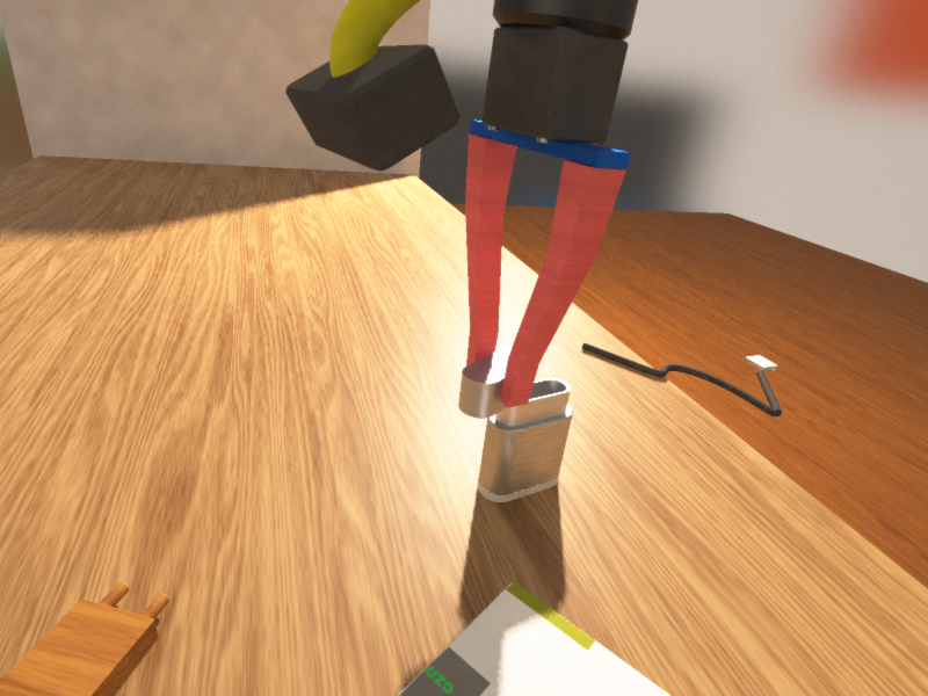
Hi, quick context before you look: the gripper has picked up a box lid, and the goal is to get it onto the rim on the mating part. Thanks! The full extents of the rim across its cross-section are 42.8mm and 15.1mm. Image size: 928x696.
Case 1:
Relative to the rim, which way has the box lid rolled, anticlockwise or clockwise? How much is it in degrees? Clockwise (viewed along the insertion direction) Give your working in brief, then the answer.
Across its lower end, its midline runs from (479, 390) to (510, 405)
Matched to the rim, that would run from (484, 388) to (505, 407)
So it's rolled about 22° anticlockwise
Answer: anticlockwise, 22°

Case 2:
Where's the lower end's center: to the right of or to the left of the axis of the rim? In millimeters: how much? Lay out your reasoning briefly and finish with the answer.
Lower end at (494, 397), rim at (535, 390)
Gap along the axis ≈ 0.4 mm
Pushed straight on, it lands at (494, 398)
Its miss has a component of 38.8 px to the left
Scale that way ≈ 1.97 px/mm
Offset = 38.8 / 1.97 = 19.7 mm
Answer: left, 19.7 mm

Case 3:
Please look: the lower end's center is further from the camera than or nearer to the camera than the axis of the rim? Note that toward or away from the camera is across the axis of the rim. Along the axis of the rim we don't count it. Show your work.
Lower end at (494, 397), rim at (535, 390)
Gap along the axis ≈ 0.4 mm
Pushed straight on, it lands at (494, 398)
Its miss has a component of 15.2 px nearer to the camera
Scale that way ≈ 0.99 px/mm
Offset = 15.2 / 0.99 = 15.4 mm
Answer: nearer

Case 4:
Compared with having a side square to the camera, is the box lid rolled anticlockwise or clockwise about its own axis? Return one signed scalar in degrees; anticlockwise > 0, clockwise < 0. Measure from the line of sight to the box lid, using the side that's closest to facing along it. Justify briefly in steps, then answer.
Across its lower end, its midline runs from (479, 390) to (510, 405)
Square to the camera, that would run from (476, 394) to (513, 400)
So it's rolled about 31° clockwise
Answer: -31

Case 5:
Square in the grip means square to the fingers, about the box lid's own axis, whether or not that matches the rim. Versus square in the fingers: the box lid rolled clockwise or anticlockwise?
anticlockwise

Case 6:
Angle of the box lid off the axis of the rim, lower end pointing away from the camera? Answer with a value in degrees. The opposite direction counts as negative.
-1
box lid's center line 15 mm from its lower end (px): (498, 371)
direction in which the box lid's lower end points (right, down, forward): [-0.10, 0.90, 0.43]
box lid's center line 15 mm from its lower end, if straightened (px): (498, 371)
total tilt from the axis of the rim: 1°
